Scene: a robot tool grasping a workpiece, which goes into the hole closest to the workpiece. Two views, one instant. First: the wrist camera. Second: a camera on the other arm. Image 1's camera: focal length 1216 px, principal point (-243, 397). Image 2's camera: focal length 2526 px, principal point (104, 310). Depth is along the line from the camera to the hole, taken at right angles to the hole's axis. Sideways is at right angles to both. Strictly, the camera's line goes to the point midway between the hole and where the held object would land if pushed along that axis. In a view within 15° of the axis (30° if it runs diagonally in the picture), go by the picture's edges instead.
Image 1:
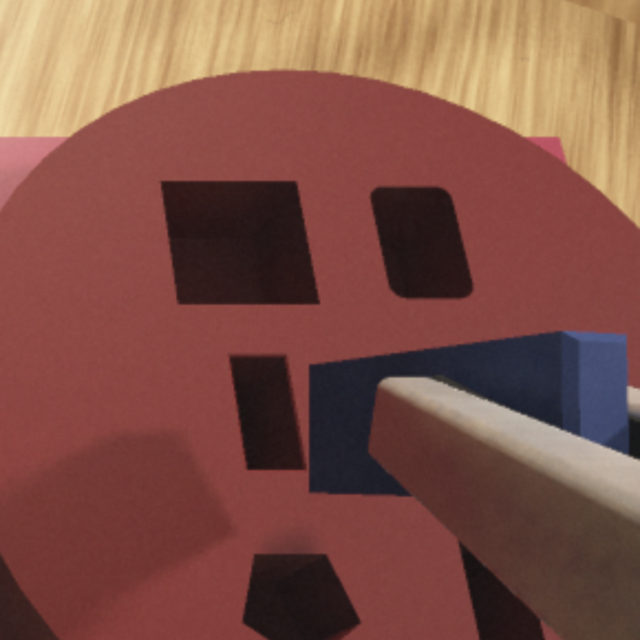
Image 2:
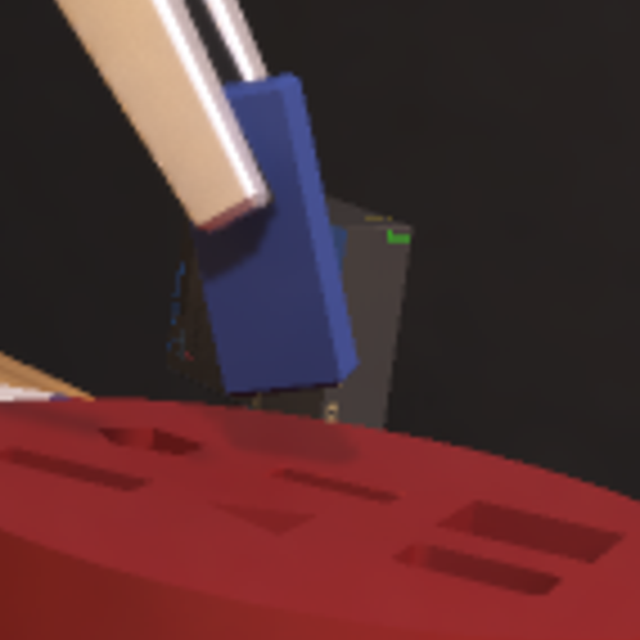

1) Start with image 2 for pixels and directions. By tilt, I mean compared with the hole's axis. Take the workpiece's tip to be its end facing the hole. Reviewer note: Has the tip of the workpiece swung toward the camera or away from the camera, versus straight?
The tip has swung 5° away from the camera.
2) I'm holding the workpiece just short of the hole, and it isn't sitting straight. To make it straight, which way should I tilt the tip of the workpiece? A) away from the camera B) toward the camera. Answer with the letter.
B
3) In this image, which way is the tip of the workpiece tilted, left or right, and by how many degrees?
Right, 20 degrees
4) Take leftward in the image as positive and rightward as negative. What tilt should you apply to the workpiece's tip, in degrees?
20°
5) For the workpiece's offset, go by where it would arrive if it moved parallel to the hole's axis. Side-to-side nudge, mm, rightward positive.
7 mm
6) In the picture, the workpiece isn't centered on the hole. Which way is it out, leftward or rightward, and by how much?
Leftward, 7 mm
